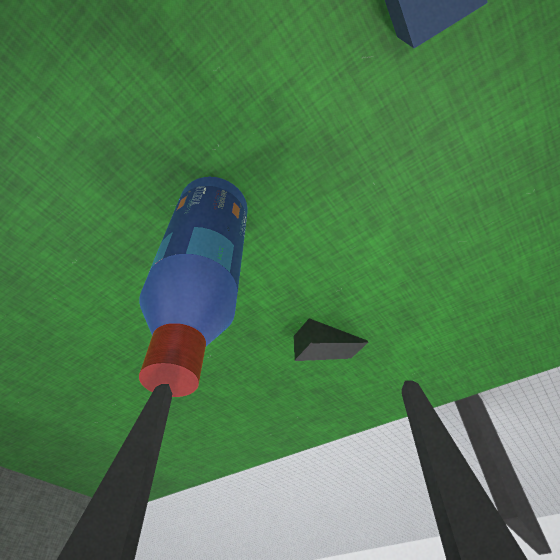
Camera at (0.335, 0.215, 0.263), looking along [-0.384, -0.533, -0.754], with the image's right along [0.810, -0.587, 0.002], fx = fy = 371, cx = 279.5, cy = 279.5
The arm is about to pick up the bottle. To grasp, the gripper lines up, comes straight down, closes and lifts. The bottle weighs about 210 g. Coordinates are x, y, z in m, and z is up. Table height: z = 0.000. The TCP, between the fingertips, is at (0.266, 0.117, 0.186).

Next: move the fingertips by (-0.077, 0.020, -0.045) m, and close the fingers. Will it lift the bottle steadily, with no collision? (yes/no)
yes

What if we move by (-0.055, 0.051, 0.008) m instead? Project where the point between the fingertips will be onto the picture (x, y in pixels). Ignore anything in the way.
(66, 393)

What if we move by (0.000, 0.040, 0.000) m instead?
(212, 328)

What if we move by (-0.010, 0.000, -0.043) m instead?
(268, 313)

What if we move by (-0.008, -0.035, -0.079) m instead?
(307, 302)
